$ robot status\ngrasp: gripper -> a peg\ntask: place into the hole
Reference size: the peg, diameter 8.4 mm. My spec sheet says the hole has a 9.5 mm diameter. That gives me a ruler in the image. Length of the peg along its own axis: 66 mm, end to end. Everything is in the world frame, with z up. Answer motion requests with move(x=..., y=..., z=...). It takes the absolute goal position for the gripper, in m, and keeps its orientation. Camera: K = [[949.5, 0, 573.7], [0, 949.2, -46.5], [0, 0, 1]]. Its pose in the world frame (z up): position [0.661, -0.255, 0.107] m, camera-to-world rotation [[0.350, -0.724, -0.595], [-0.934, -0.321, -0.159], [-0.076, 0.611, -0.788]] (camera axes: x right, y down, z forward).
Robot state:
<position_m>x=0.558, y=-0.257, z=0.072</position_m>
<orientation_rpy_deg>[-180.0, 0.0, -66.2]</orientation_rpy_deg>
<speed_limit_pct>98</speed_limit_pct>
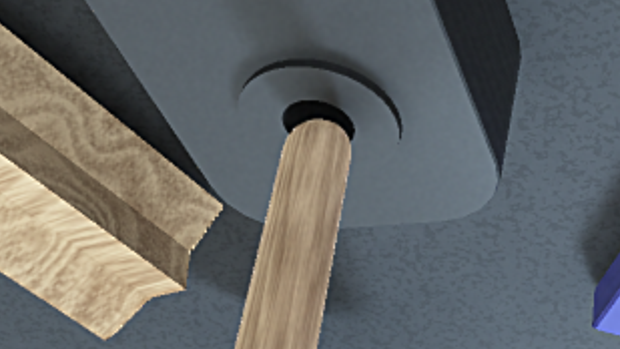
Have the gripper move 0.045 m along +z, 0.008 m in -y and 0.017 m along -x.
move(x=0.541, y=-0.265, z=0.117)
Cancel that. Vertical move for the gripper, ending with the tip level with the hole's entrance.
move(x=0.558, y=-0.257, z=0.072)
